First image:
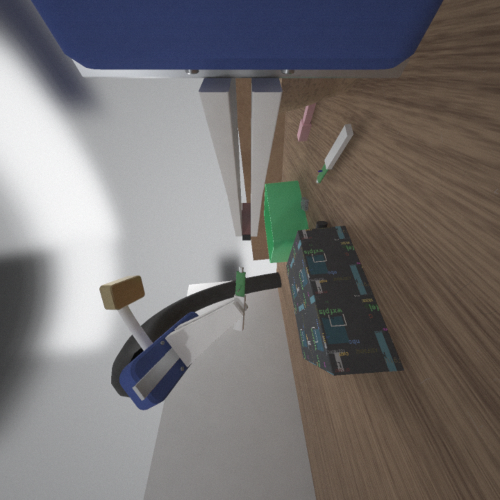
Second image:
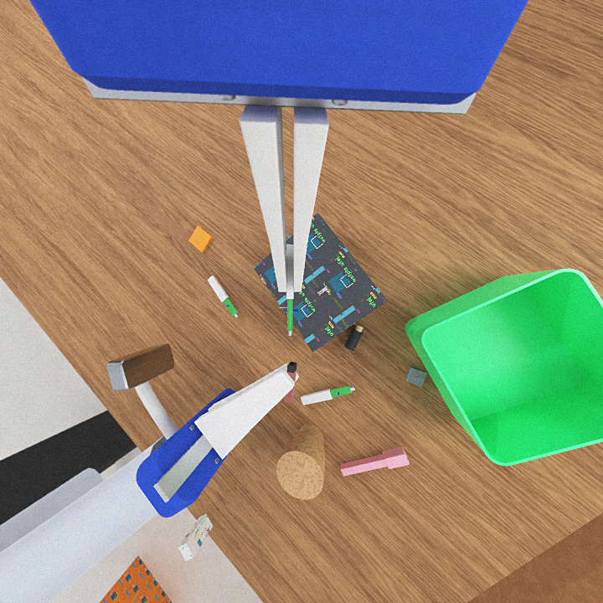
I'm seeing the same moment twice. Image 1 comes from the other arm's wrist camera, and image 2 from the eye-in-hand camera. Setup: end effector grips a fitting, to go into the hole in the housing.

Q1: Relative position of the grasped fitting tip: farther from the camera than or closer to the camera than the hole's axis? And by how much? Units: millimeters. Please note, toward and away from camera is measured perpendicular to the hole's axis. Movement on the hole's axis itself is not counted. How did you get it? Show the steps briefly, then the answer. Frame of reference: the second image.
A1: The second image: leading end at [289, 334], hole at [292, 363]
The first image: leading end at [241, 267], hole at [246, 240]
Let g be the gap along the axis, d the offset away from the second image's camera, and s the offset to the right in the second image
s ≈ -4.5 mm
In the second image it looks 24.1 mm out along the axis: 0.9 g + 0.45 d + 0.01 s = 24.1
In the first image it looks -5.9 mm across the axis (right is positive): 0.96 d + 0.29 s = -5.9
Solving: g = 29.2 mm, d = -4.8 mm
=> closer, 4.8 mm
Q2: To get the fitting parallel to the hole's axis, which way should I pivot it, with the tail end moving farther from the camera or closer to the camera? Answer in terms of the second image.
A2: farther
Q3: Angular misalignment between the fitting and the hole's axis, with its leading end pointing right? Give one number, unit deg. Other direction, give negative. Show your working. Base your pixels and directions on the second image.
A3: Leading end at [289, 334]
50 mm back along its center line: [290, 278]
If it were straight, that would be at [294, 278]
The difference has a component of 4.6 px left
At about 1.19 px/mm, that's 4.6 / 1.19 = 3.9 mm
Its tail end leans asin(3.9 / 50) = 4° that way, so its leading end points right
=> 4
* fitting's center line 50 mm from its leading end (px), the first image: [239, 308]
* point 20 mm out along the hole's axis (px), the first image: [246, 258]
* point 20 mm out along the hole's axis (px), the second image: [294, 343]
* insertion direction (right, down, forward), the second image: [-0.09, 0.98, 0.16]
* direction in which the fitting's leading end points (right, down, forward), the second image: [-0.01, 0.98, 0.19]
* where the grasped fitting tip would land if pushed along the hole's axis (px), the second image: [287, 365]
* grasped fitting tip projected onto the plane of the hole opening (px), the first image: [240, 240]
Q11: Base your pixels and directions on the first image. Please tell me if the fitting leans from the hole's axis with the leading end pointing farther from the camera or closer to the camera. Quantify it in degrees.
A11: farther, 4°
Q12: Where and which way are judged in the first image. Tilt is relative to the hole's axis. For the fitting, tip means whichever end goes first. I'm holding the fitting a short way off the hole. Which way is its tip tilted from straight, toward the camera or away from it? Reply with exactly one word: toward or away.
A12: away
